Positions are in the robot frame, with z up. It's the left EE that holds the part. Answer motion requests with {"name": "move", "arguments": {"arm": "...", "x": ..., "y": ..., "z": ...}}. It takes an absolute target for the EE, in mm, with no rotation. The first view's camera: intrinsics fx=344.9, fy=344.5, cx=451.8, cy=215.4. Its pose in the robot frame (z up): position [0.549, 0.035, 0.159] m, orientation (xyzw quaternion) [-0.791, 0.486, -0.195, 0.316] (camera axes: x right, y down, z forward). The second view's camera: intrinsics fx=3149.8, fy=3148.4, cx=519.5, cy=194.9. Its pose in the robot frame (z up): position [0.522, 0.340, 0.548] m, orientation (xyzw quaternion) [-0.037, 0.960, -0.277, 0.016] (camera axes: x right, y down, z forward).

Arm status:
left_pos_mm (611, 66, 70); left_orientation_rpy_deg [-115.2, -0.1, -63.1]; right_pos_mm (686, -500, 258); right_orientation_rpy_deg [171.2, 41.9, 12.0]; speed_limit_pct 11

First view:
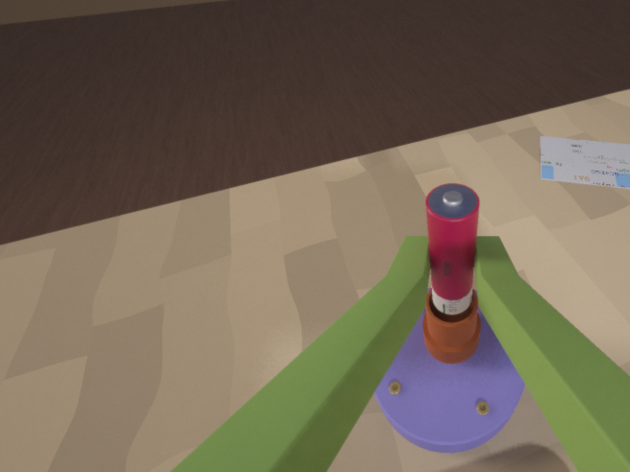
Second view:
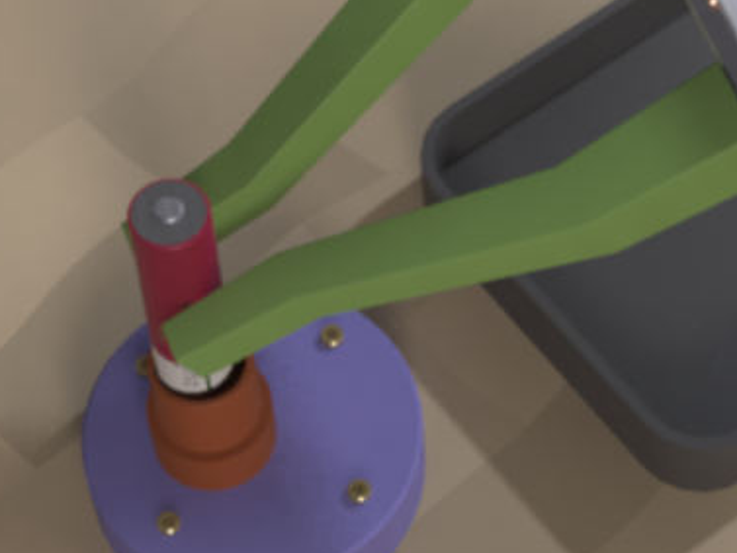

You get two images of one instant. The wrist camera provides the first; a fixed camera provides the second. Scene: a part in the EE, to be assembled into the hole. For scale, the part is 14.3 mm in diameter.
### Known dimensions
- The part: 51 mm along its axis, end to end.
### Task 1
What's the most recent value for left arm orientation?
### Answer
[-115.2, -0.1, -63.1]

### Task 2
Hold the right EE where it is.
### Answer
{"name": "move", "arguments": {"arm": "right", "x": 686, "y": -500, "z": 258}}

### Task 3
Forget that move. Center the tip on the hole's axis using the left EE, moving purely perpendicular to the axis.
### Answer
{"name": "move", "arguments": {"arm": "left", "x": 610, "y": 66, "z": 70}}
